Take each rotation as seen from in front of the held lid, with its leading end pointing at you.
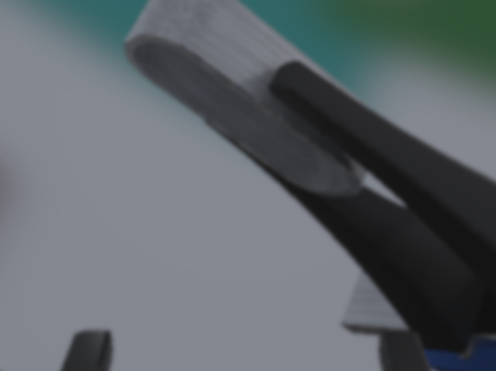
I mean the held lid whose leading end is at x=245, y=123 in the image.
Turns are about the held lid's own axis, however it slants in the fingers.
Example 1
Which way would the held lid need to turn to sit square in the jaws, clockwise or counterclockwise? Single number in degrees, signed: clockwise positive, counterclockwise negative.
-4.0
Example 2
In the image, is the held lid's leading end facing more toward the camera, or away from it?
Toward
